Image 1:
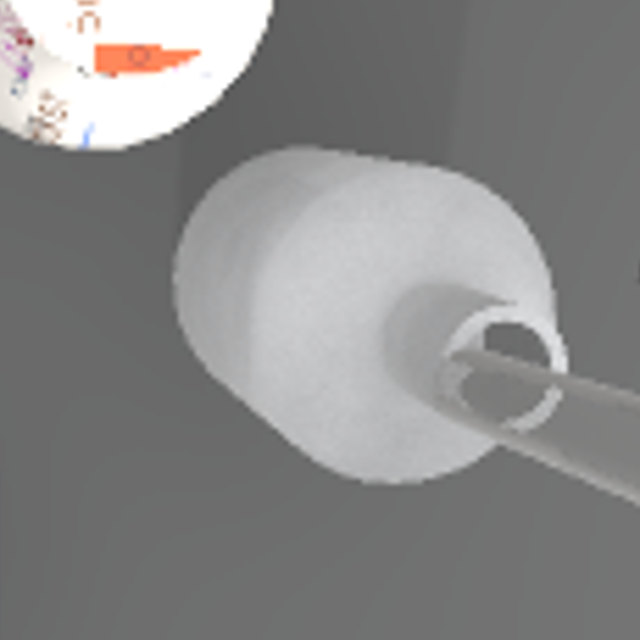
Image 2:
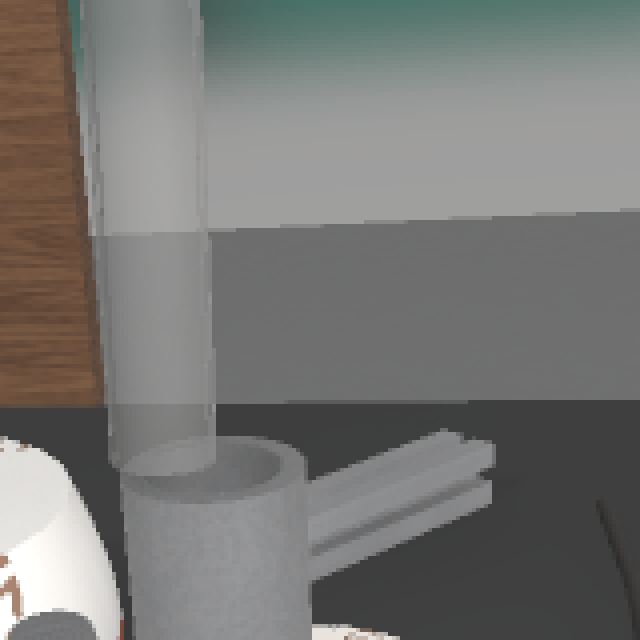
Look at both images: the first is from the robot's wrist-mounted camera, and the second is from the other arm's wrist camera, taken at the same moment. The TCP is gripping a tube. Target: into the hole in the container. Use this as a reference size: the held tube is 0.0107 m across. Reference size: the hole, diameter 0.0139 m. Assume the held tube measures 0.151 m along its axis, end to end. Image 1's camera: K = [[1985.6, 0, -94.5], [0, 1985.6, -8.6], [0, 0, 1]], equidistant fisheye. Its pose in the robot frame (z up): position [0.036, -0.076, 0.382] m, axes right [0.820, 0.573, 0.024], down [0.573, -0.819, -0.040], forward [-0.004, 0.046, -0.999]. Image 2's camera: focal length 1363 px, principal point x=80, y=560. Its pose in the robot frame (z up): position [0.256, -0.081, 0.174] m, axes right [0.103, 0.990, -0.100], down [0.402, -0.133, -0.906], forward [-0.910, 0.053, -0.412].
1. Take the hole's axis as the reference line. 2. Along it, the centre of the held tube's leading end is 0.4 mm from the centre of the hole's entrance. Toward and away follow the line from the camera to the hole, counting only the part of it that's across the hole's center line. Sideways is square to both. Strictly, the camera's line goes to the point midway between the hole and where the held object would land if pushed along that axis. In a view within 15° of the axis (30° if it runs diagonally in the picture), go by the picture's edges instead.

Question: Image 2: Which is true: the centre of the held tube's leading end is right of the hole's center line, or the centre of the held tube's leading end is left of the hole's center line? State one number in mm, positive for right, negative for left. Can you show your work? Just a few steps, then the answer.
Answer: Leading end at x=163, y=458, hole at x=212, y=467
Gap along the axis ≈ 0.4 mm
Pushed straight in, it lands at x=164, y=462
Its miss has a component of 47.7 px left
Scale that way ≈ 10.04 px/mm
Offset = 47.7 / 10.04 = 4.8 mm
Answer: -4.8
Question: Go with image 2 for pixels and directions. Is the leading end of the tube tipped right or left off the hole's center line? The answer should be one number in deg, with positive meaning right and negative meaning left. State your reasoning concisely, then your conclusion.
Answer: Leading end at x=163, y=458
30 mm back along its center line: x=147, y=150
If it were straight, that would be at x=139, y=152
The difference has a component of 8.4 px right
At about 10.88 px/mm, that's 8.4 / 10.88 = 0.8 mm
Its back end leans asin(0.8 / 30) = 2° that way, so its leading end points left
Answer: -2
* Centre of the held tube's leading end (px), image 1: x=469, y=386
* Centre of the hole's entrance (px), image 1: x=504, y=371
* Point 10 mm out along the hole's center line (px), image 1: x=528, y=382
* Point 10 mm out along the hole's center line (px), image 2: x=205, y=370
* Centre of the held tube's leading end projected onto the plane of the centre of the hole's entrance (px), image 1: x=469, y=386
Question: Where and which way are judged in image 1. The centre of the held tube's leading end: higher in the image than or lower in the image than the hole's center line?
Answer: Lower
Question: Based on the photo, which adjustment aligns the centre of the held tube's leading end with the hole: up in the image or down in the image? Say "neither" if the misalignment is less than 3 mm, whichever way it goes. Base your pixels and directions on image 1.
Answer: Up
